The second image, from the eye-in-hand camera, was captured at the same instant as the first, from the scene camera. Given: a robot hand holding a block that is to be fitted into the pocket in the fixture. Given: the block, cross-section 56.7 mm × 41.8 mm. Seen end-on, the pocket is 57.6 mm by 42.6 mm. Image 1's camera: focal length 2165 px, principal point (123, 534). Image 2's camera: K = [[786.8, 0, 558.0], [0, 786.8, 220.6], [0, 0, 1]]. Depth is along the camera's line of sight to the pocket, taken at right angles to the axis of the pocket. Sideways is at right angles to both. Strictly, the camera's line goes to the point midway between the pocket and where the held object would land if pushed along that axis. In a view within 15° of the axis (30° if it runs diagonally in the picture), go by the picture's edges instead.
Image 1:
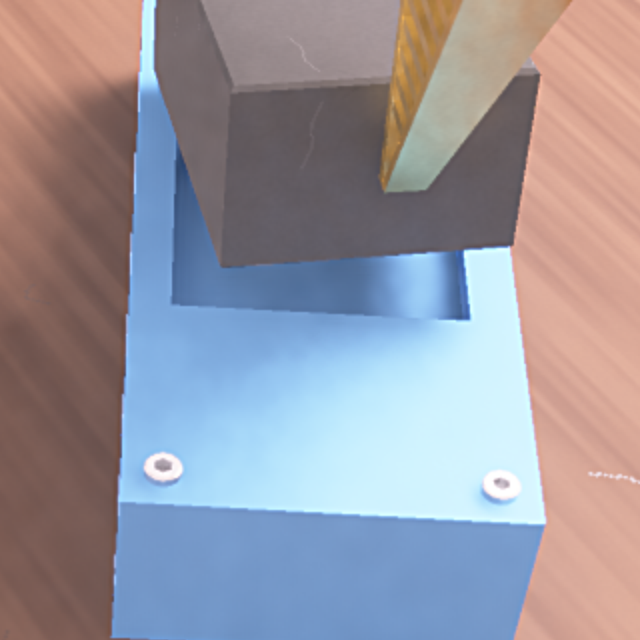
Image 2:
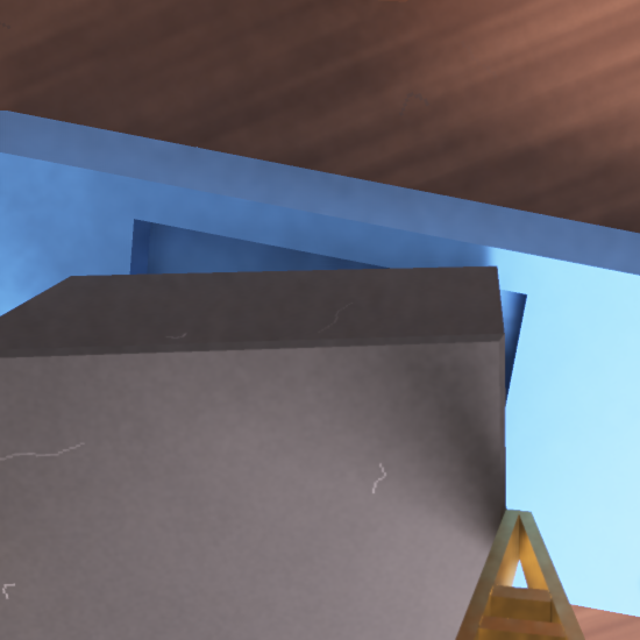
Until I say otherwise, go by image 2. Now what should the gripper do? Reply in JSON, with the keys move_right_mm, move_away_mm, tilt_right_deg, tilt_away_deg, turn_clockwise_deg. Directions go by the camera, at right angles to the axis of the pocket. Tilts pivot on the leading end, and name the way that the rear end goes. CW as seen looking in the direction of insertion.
{"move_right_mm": -0.1, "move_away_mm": -0.3, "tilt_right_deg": -6, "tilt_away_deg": 5, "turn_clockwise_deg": 11}
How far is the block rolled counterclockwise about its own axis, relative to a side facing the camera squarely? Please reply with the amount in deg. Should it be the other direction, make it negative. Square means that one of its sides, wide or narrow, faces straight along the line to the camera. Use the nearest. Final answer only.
27
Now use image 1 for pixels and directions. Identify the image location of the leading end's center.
(322, 155)
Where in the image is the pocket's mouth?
(316, 184)
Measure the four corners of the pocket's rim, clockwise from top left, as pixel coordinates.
(178, 63), (444, 78), (471, 321), (171, 305)
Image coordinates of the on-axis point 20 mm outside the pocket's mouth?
(331, 74)
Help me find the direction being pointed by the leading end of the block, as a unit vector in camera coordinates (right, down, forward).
[-0.02, 0.76, 0.65]
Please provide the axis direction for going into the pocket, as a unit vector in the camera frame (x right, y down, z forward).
[-0.04, 0.67, 0.74]
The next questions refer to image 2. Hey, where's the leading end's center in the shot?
(300, 409)
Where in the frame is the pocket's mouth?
(313, 391)
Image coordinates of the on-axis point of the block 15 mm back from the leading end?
(275, 463)
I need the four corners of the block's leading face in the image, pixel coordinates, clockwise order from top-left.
(79, 279), (492, 269), (496, 524), (114, 545)
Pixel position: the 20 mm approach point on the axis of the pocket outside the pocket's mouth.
(261, 459)
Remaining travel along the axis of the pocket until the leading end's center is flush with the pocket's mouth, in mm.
5.5 mm
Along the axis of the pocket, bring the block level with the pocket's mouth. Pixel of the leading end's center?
(313, 392)
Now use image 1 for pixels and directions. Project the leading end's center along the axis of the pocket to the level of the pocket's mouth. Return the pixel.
(318, 185)
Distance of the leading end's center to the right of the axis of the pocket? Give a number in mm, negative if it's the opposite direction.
0.3
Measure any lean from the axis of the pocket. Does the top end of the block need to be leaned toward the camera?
Yes
